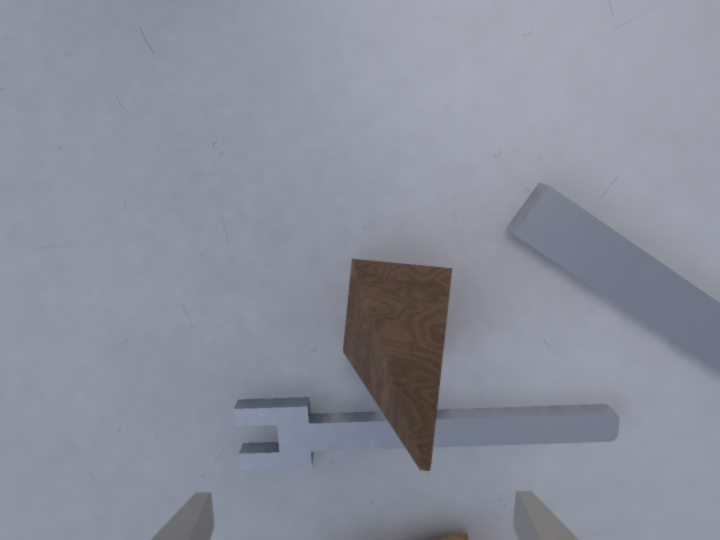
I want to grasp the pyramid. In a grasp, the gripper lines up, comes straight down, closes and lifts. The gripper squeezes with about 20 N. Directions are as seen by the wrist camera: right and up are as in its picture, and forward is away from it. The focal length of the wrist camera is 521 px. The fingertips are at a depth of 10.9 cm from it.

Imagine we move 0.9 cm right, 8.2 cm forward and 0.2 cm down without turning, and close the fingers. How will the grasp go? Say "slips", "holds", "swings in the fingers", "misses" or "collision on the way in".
holds

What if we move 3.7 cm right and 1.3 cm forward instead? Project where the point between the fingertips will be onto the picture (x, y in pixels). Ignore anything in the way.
(521, 483)

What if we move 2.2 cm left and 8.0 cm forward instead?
(302, 406)

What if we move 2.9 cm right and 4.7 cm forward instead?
(460, 436)

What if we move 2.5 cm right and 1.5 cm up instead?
(482, 437)

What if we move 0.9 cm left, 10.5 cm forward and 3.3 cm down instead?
(340, 471)
